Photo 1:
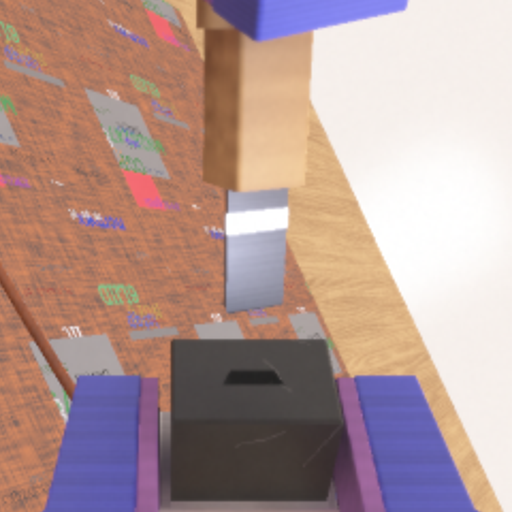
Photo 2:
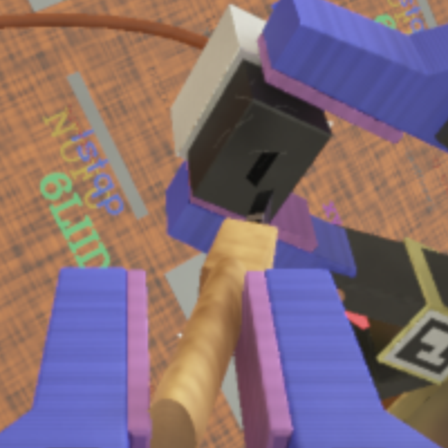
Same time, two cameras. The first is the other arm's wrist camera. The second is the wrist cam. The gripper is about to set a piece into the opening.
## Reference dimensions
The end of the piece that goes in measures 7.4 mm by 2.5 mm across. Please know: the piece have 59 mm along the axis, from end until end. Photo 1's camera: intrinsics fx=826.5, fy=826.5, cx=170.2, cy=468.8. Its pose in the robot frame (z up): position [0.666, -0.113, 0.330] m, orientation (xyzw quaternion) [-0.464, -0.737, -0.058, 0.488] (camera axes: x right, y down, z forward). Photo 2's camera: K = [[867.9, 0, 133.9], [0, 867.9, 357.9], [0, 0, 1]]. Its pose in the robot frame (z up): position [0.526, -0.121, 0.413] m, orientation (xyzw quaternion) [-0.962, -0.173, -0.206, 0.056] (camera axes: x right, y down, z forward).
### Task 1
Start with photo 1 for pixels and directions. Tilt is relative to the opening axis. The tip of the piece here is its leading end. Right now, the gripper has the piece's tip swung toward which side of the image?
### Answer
Right
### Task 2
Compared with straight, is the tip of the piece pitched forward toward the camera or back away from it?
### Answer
The tip is pitched forward toward the camera.
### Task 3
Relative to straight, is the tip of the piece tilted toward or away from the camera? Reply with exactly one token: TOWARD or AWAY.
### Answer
TOWARD
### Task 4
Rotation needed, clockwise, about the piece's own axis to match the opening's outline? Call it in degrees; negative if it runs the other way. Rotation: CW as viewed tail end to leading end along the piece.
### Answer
25
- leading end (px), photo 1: [249, 306]
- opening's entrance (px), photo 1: [252, 377]
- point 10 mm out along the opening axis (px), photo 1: [259, 312]
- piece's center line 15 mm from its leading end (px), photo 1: [253, 169]
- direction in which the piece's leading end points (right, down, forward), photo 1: [0.02, 0.88, 0.47]
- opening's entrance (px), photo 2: [260, 167]
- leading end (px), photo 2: [263, 208]
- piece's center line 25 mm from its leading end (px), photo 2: [231, 285]
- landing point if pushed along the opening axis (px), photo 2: [255, 172]
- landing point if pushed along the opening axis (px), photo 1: [243, 375]
